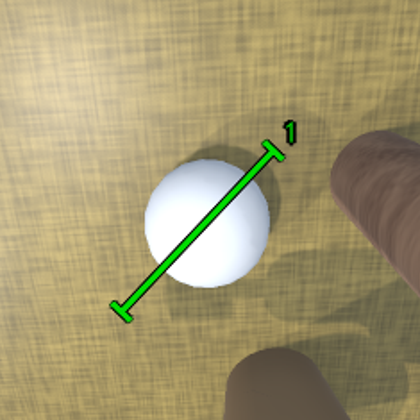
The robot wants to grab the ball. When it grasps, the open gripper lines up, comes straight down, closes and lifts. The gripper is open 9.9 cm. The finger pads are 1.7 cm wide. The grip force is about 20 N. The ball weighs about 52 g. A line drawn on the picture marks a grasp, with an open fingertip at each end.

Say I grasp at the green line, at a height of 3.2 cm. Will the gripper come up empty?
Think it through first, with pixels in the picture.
Open fingertips: [121, 311] and [273, 150]
Way in: clear.
The fingers overlap it by 2.3 cm from their tips.
Width at the pads: 5.3 cm
Once gripped, the pads press on it about 10° from head-on.
Weight: about 52 g
Center of mass: [207, 225], 0.2 cm horizontally from the middle of where it's gripped
The pads can hold that.
Answer: No.
